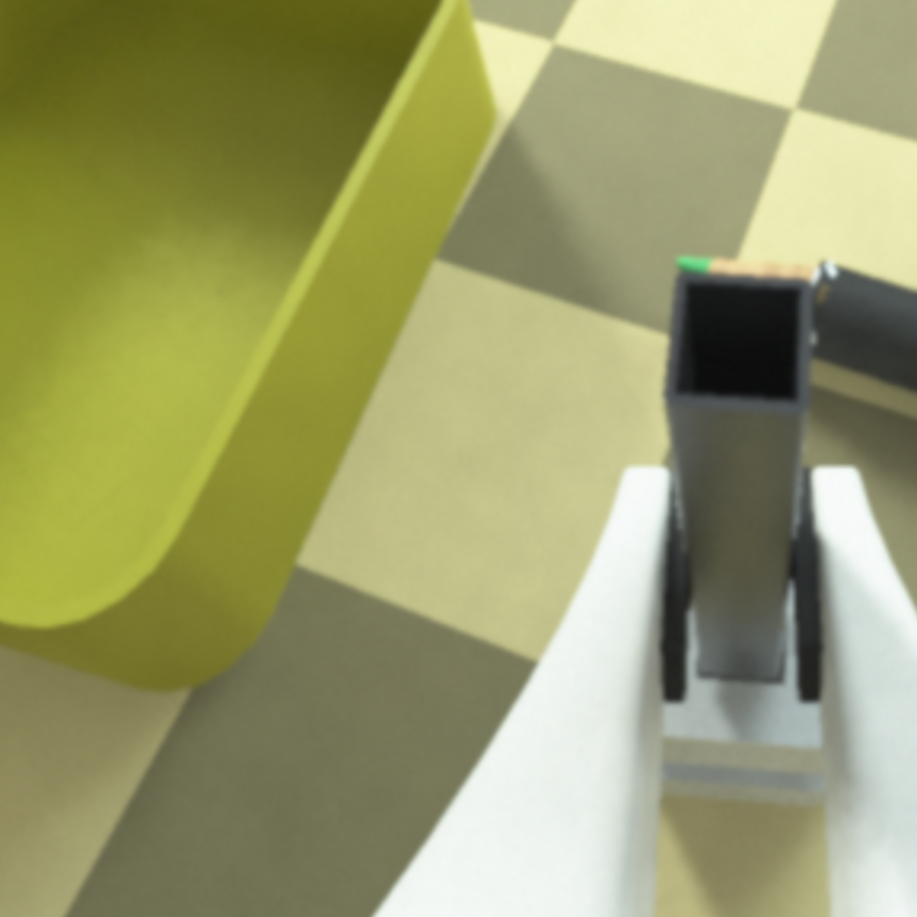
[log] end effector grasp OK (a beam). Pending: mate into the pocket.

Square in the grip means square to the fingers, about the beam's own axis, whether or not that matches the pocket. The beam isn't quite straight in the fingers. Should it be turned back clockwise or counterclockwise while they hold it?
It should be turned back counterclockwise, 4 degrees.
